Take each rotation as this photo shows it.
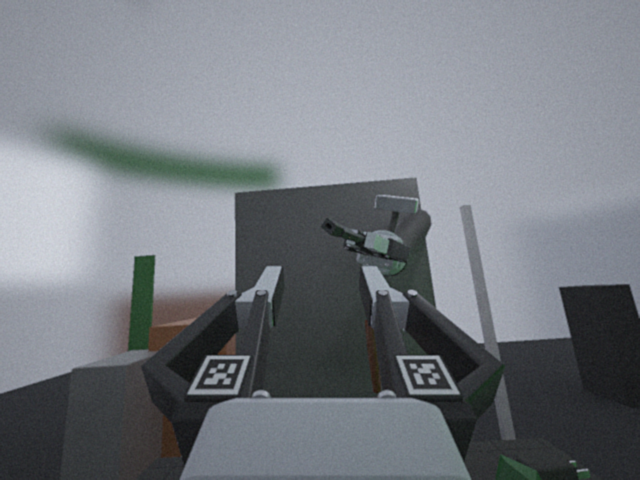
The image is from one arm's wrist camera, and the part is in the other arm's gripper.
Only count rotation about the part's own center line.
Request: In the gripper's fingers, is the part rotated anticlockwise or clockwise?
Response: clockwise
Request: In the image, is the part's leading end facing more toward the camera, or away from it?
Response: toward
